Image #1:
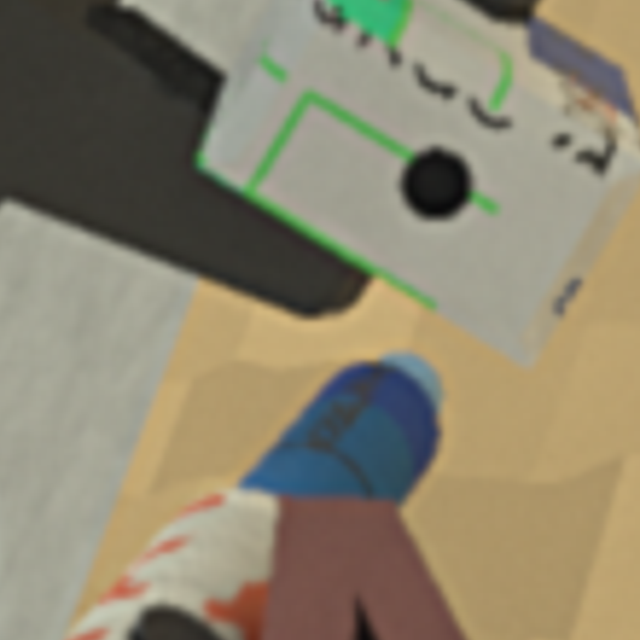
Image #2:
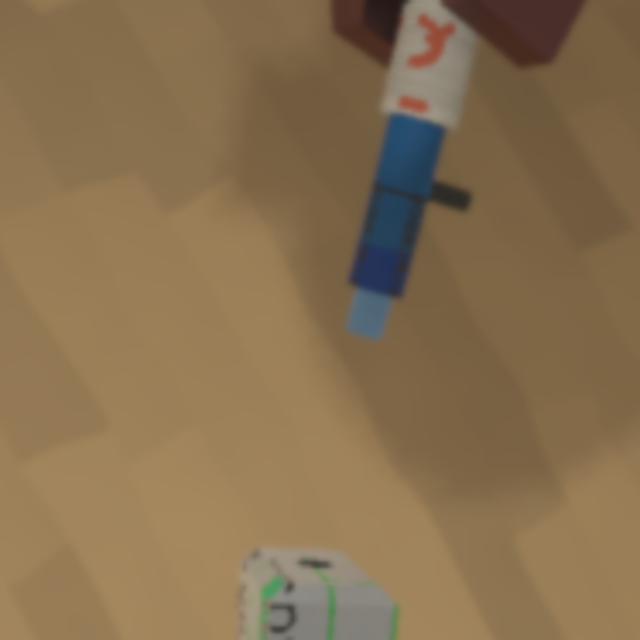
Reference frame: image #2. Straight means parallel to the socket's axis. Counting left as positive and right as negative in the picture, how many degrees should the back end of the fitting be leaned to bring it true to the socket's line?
12.3°
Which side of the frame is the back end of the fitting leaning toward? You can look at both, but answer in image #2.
Right
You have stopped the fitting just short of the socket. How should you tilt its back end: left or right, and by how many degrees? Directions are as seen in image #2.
Left, 12.3°
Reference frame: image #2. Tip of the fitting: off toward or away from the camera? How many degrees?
Away, 8.4°
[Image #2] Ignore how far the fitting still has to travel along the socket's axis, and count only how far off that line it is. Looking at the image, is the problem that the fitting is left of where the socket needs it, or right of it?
It's right of it.
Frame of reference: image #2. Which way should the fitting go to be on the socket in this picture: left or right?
left
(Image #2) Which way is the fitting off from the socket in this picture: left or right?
right
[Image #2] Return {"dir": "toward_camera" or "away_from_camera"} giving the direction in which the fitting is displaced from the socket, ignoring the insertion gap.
{"dir": "away_from_camera"}
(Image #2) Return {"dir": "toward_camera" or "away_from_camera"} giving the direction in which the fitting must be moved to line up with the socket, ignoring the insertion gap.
{"dir": "toward_camera"}
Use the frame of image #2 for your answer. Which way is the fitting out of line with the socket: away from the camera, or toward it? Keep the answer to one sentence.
It is out of line away from the camera.
